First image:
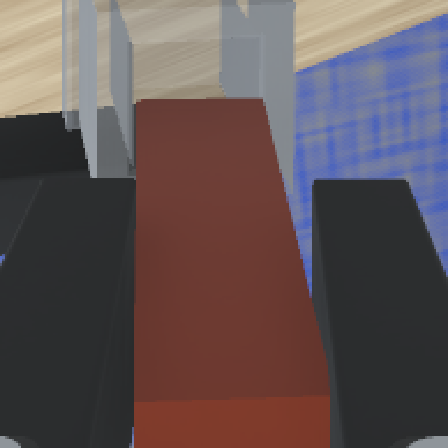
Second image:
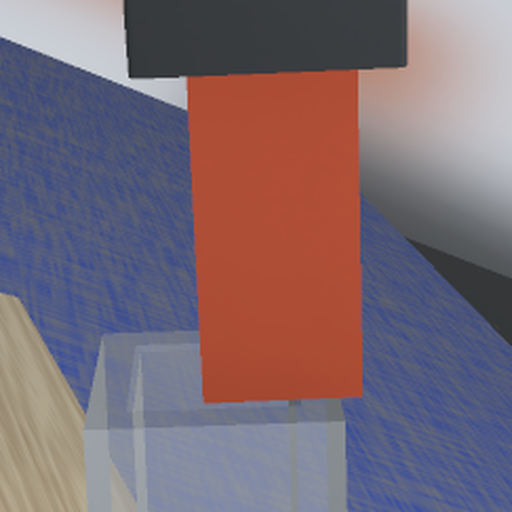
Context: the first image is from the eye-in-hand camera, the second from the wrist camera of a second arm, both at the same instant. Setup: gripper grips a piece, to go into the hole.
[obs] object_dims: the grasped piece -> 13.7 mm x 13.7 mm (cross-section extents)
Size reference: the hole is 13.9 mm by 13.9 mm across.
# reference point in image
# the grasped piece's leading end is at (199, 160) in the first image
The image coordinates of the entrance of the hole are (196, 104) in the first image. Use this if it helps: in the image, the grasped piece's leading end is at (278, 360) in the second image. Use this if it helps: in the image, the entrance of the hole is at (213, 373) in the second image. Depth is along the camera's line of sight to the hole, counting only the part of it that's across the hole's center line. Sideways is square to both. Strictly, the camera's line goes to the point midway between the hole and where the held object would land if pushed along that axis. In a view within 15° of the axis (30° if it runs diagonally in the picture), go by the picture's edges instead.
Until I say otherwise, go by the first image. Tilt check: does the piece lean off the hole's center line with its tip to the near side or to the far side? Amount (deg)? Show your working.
Tip at (199, 160)
50 mm back along its center line: (224, 403)
If it were straight, that would be at (299, 405)
The difference has a component of 31.8 px to the near side
At about 12.14 px/mm, that's 31.8 / 12.14 = 2.6 mm
Its tail end leans asin(2.6 / 50) = 3° that way, so its tip points to the far side
So: far side, 3°
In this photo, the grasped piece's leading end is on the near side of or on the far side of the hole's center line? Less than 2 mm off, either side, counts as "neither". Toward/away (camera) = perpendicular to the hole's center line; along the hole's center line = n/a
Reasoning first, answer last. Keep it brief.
The first image: tip at (199, 160), hole at (196, 104)
The second image: tip at (278, 360), hole at (213, 373)
Let g be the gap along the axis, d the offset away from the first image's camera, and s the offset to the right in the first image
s ≈ -2.1 mm
In the first image it looks 5.5 mm out along the axis: 0.36 g + 0.93 d + 0.02 s = 5.5
In the second image it looks 0.9 mm out along the axis: 0.92 g + 0.14 d + 0.36 s = 0.9
Solving: g = 0.9 mm, d = 5.6 mm
So: far side
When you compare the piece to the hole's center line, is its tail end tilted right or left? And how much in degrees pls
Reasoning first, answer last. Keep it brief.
Tip at (199, 160)
50 mm back along its center line: (224, 403)
If it were straight, that would be at (299, 405)
The difference has a component of 68.5 px left
At about 13.34 px/mm, that's 68.5 / 13.34 = 5.1 mm
Its tail end leans asin(5.1 / 50) = 6° that way, so its tip points right
So: left, 6°
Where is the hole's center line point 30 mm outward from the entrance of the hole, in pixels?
(247, 217)
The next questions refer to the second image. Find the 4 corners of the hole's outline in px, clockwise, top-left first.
(140, 347), (286, 342), (295, 403), (132, 408)
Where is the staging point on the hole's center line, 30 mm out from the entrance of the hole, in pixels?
(201, 46)
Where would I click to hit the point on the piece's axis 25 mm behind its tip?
(269, 97)
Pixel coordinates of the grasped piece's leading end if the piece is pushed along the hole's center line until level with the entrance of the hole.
(279, 370)
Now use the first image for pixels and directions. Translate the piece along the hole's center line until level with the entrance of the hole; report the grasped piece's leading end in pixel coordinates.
(198, 157)
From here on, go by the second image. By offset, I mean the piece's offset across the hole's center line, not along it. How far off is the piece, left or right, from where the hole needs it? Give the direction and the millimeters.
5.9 mm right
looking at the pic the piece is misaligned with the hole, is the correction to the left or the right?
to the left
